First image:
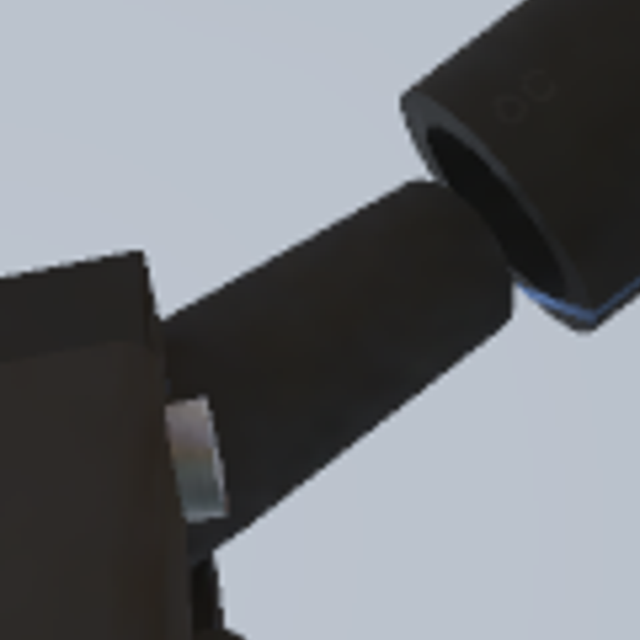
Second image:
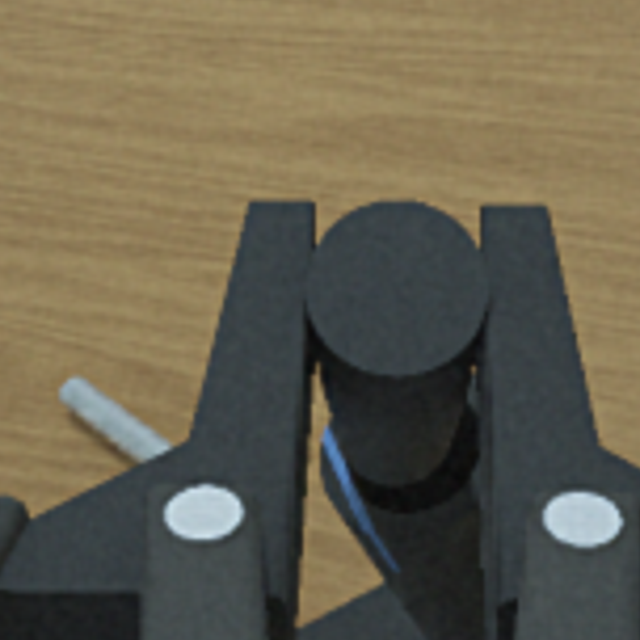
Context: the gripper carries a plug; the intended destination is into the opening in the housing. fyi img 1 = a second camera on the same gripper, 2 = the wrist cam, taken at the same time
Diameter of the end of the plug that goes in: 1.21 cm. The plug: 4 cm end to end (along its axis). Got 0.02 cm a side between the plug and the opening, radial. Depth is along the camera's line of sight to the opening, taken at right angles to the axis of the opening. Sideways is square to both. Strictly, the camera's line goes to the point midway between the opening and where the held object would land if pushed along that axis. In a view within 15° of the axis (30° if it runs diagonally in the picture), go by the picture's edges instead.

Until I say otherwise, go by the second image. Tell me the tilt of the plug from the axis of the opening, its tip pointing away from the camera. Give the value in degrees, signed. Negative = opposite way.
19.7
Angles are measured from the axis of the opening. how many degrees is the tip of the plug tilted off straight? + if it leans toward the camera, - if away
-19.7°
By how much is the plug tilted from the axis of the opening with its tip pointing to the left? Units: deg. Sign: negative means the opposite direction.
7.7
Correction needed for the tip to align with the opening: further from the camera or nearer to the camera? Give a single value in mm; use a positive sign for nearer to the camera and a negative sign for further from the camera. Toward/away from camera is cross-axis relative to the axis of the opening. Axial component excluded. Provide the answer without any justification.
0
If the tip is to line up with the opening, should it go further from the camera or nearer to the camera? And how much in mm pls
0 mm
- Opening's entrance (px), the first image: (496, 213)
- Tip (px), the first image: (451, 257)
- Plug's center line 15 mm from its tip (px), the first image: (252, 389)
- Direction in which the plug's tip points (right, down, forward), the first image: [0.78, -0.51, 0.35]
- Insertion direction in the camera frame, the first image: [0.79, -0.61, -0.01]
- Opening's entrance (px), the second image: (413, 446)
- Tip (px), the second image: (394, 428)
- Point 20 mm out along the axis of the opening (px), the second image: (345, 334)
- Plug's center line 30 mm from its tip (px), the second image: (396, 325)
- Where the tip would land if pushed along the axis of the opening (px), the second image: (405, 445)
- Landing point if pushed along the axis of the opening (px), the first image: (499, 220)
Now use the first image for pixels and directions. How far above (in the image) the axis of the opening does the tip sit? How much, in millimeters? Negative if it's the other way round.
0
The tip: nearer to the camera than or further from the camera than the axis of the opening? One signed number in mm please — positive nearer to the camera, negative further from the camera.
-1
